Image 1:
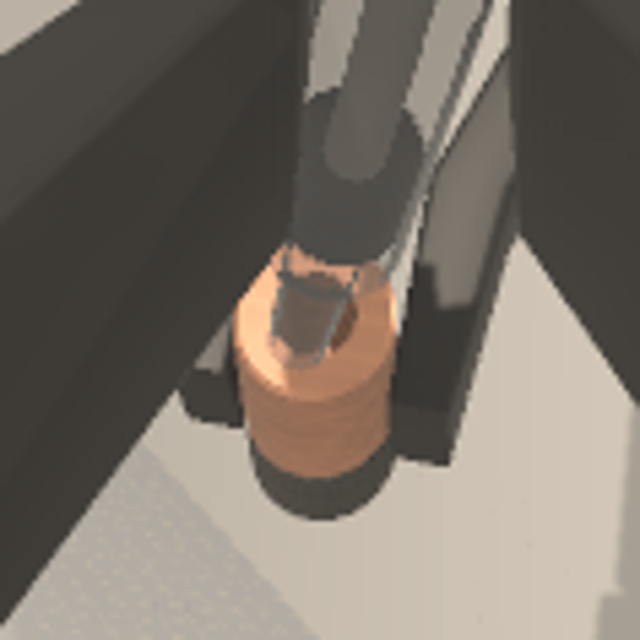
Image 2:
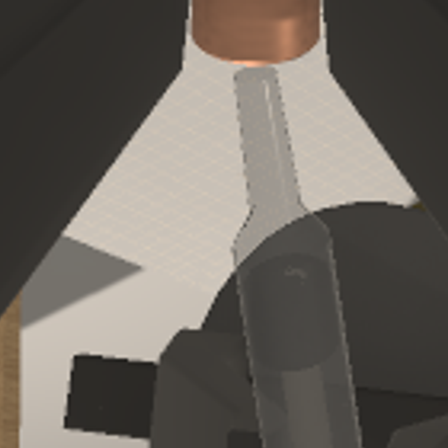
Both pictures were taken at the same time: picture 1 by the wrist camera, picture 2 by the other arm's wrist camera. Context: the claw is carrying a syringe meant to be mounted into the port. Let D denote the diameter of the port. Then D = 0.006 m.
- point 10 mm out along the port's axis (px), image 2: (254, 144)
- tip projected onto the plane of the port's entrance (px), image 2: (255, 18)
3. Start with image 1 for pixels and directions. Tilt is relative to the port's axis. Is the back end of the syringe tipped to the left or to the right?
right
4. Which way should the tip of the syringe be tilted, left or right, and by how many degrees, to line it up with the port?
Right, 10 degrees
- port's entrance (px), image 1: (314, 313)
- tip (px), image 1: (298, 340)
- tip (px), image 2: (254, 73)
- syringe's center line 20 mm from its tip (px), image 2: (286, 278)
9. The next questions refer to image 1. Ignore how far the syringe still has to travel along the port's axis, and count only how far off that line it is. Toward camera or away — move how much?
3.9 mm away from the camera.
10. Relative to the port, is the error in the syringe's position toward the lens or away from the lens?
Toward the lens
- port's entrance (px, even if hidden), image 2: (255, 37)
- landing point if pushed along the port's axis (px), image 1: (301, 372)
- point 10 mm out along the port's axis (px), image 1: (309, 249)
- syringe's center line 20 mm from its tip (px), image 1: (340, 199)
